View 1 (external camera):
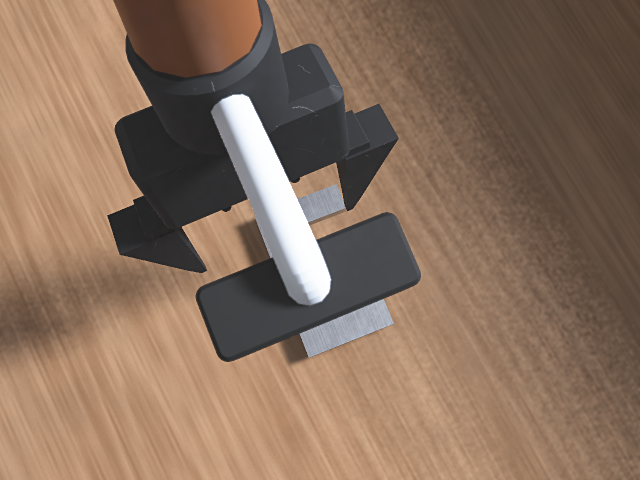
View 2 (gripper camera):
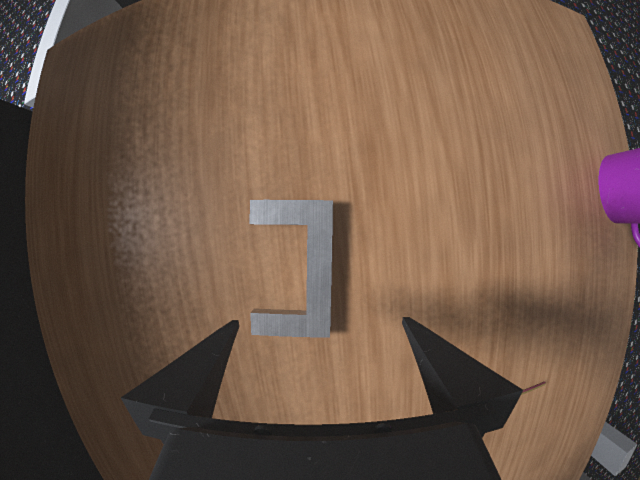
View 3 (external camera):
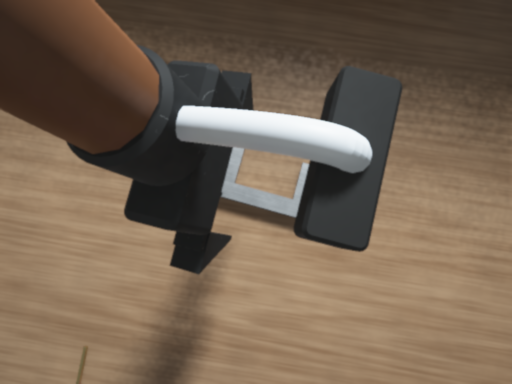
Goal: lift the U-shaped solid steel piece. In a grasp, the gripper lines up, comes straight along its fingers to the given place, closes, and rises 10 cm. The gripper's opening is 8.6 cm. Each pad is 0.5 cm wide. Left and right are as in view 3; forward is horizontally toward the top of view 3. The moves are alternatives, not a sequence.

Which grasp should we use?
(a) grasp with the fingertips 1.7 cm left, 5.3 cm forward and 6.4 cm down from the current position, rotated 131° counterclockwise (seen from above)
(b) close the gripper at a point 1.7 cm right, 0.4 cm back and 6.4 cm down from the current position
(b)

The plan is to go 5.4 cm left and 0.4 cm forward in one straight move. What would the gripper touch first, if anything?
Nothing

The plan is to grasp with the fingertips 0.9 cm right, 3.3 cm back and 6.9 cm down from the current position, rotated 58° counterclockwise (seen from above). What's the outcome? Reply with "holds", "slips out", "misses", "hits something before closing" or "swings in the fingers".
hits something before closing

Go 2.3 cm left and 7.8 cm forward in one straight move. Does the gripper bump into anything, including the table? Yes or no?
No

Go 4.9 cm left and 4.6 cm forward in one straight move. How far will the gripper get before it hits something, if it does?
All the way

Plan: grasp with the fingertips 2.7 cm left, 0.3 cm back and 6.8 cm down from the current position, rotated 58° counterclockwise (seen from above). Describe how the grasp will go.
A finger catches its edge, and pushes it aside.

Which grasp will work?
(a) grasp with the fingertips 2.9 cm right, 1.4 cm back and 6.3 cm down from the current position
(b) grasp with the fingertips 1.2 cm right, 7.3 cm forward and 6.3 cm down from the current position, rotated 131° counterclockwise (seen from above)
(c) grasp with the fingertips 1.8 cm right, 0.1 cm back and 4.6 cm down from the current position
(a)

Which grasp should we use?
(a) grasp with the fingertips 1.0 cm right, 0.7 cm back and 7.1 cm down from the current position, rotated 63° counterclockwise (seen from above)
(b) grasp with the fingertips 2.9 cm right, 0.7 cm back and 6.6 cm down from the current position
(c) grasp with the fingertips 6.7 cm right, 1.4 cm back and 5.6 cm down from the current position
(b)

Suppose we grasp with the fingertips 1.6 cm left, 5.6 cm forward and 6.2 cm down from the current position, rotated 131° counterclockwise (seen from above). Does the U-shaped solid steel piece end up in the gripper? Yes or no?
No

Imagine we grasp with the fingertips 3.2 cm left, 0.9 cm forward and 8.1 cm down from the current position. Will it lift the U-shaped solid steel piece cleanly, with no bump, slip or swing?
No.
